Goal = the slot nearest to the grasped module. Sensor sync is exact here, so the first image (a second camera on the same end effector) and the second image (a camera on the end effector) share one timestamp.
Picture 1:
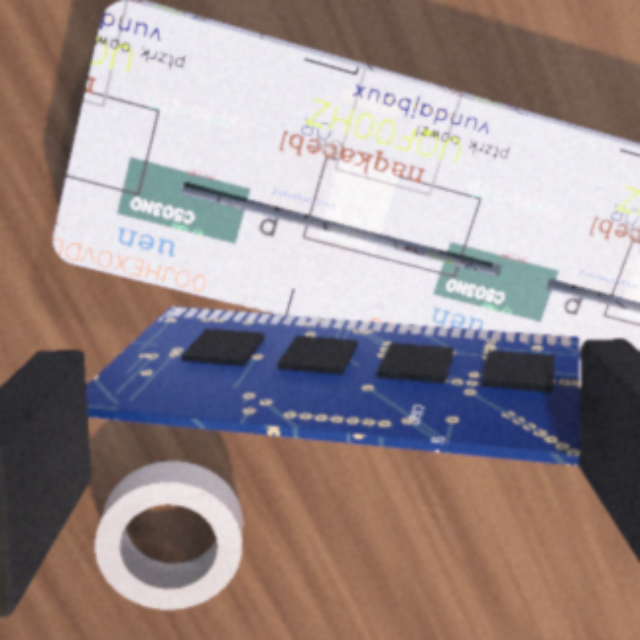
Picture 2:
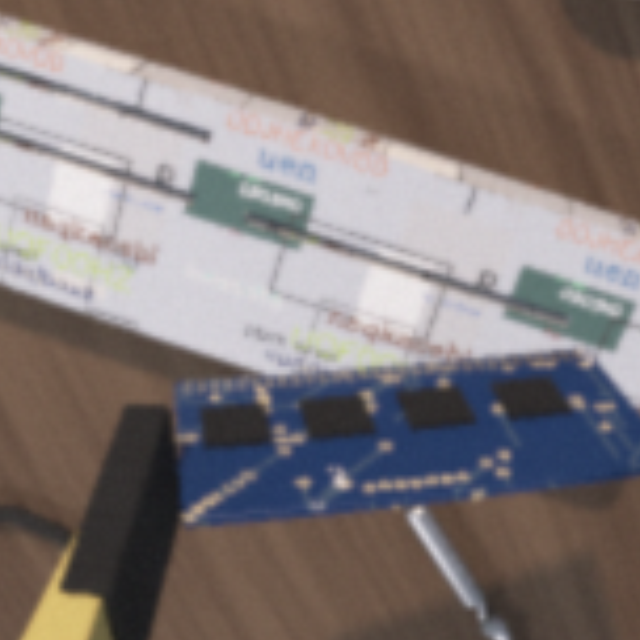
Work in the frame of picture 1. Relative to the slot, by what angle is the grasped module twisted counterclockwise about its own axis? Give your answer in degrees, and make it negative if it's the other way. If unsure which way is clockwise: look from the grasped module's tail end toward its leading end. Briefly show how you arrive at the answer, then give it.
Across its leading end, its midline runs from (178, 311) to (571, 340)
Matched to the slot, that would run from (182, 258) to (559, 394)
So it's rolled about 17° counterclockwise
So: 17
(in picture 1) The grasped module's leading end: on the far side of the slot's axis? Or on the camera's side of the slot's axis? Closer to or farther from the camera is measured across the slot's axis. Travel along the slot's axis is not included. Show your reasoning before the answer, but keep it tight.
Picture 1: leading end at (366, 325), slot at (345, 230)
Picture 2: leading end at (386, 369), slot at (408, 270)
Let g be the gap along the axis, d the offset away from picture 1's camera, and s the offset to the right in picture 1
s ≈ -0.2 mm
In picture 1 it looks 15.0 mm out along the axis: 0.28 g + 0.96 d = 15.0
In picture 2 it looks 15.4 mm out along the axis: 0.4 g - 0.86 d + 0.32 s = 15.4
Solving: g = 44.4 mm, d = 2.7 mm
So: far side
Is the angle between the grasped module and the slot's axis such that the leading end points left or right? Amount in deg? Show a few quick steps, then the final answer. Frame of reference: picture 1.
Leading end at (366, 325)
30 mm back along its center line: (319, 414)
If it were straight, that would be at (387, 412)
The difference has a component of 67.1 px left
At about 7.93 px/mm, that's 67.1 / 7.93 = 8.5 mm
Its tail end leans asin(8.5 / 30) = 16° that way, so its leading end points right
So: right, 16°
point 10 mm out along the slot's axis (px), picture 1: (348, 245)
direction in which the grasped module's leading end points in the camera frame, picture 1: [0.21, -0.29, 0.93]
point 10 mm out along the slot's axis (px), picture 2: (405, 292)
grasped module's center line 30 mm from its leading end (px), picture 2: (434, 475)
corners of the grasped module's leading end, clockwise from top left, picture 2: (181, 381), (578, 347), (577, 356), (182, 390)
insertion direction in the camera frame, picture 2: [0.06, -0.37, 0.93]
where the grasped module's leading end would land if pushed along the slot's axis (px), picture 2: (407, 258)
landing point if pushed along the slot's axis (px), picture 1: (346, 242)
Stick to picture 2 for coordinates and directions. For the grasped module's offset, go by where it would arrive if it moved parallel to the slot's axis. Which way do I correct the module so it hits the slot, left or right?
right
